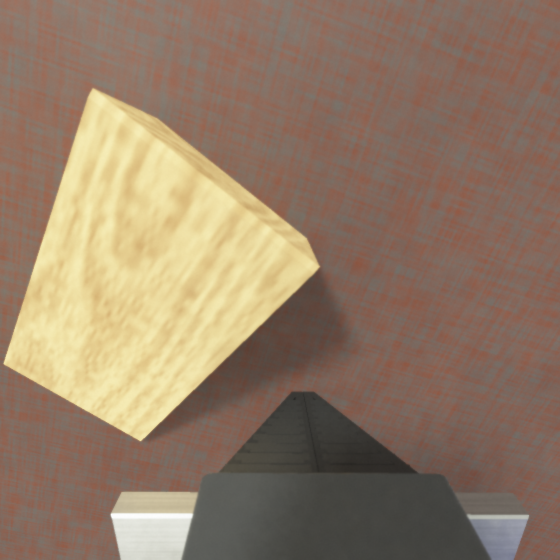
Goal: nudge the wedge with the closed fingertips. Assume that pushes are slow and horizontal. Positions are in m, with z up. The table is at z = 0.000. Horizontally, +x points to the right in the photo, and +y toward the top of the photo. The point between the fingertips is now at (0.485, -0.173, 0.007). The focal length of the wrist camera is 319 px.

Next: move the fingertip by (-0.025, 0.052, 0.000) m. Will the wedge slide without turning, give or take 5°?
No

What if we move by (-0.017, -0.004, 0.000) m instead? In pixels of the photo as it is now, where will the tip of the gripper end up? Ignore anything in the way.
(256, 408)

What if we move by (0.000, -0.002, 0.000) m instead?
(302, 403)
